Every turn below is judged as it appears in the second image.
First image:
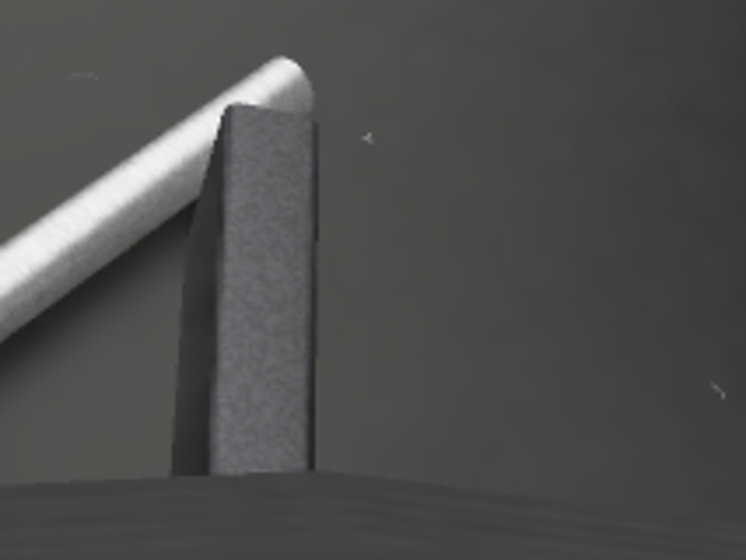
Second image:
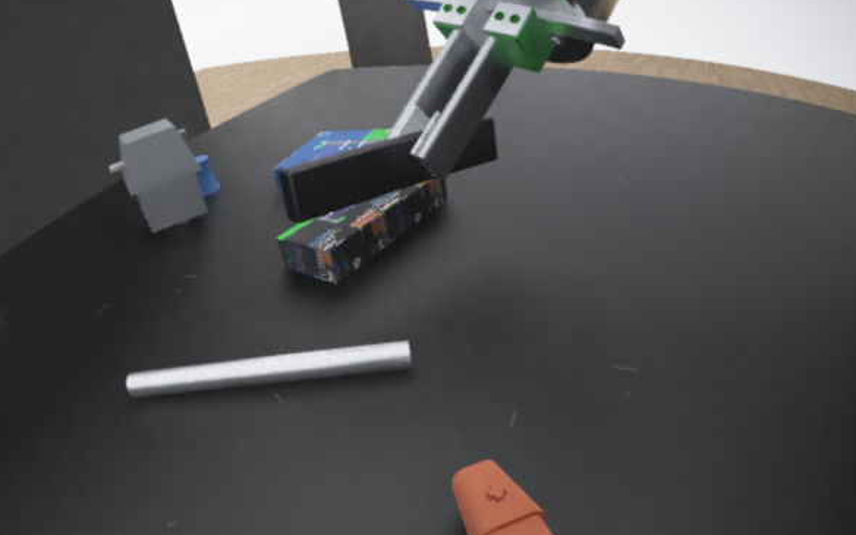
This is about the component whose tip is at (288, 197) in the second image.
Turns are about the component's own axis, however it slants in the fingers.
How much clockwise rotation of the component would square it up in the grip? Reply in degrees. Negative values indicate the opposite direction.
11
